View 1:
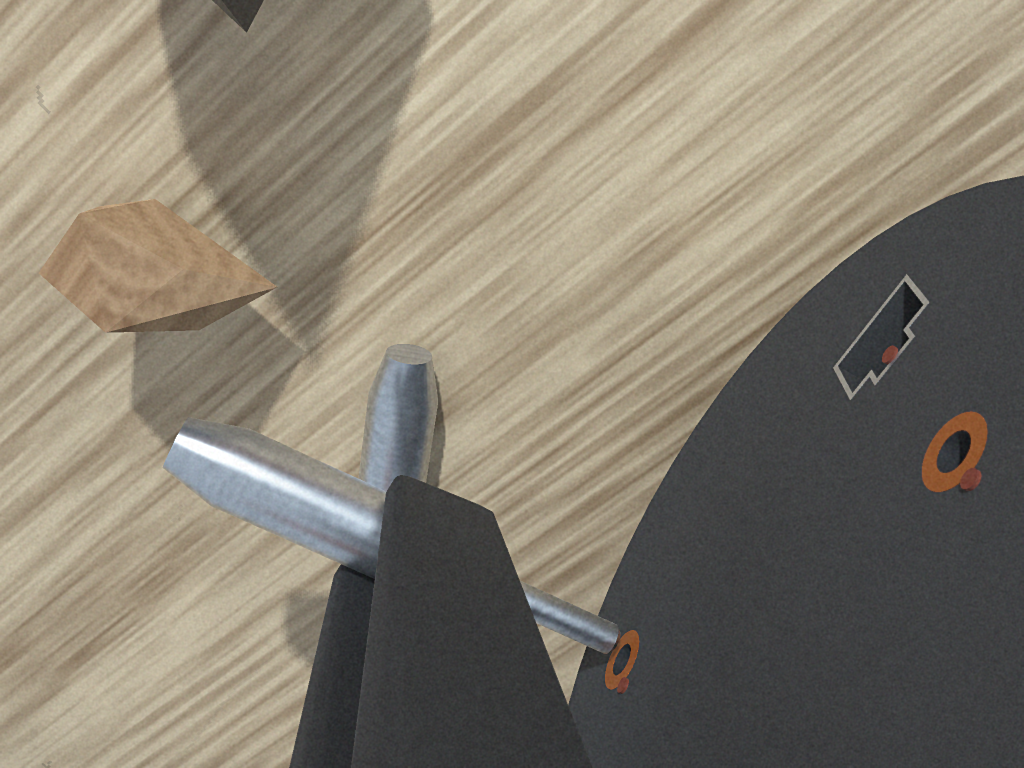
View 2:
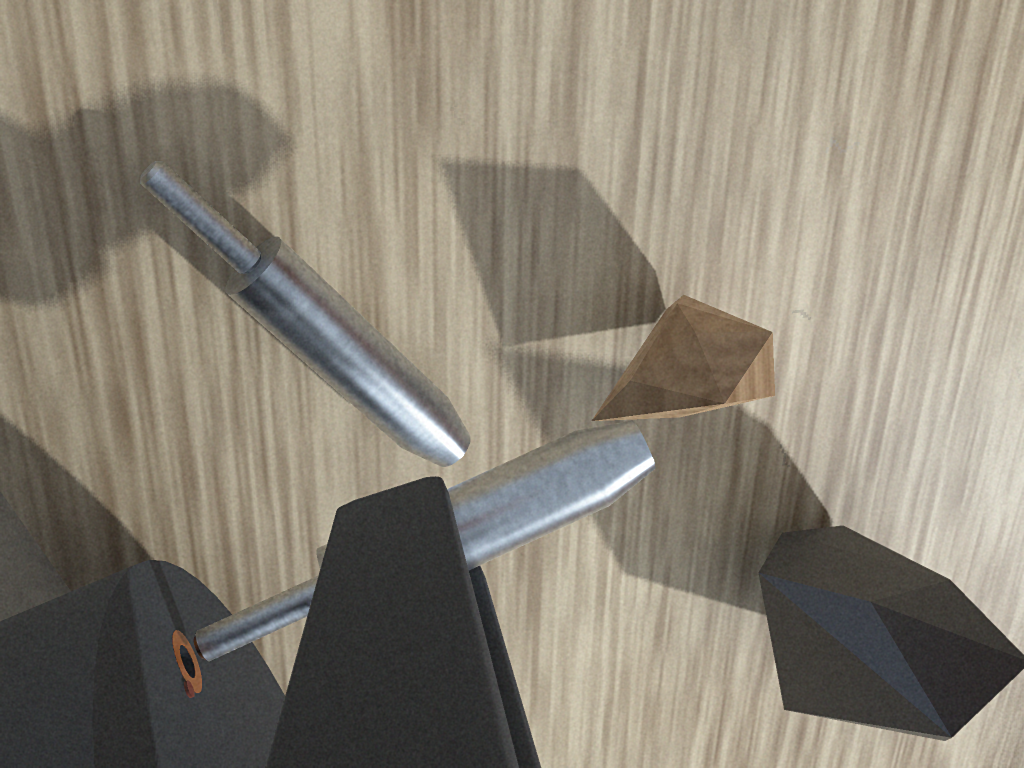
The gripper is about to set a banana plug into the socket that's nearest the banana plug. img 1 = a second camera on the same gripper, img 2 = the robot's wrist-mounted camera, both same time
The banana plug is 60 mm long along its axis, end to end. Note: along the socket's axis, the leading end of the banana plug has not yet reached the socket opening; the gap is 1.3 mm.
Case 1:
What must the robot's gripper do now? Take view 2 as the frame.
Shift the banana plug 0.9 mm down in the image and 2.1 mm towards the camera. Then push it straight in.
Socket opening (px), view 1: (622, 659)
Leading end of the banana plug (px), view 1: (614, 641)
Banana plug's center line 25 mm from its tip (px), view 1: (439, 561)
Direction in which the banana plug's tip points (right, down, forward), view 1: [0.88, 0.43, 0.18]
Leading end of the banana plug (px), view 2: (198, 648)
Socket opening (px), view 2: (187, 661)
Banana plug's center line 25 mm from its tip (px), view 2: (386, 562)
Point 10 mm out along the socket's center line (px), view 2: (265, 628)
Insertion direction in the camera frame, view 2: [-0.92, 0.38, -0.06]
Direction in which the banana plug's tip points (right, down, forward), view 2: [-0.91, 0.41, -0.04]
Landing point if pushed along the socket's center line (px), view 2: (189, 652)
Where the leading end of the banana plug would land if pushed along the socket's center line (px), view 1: (623, 645)
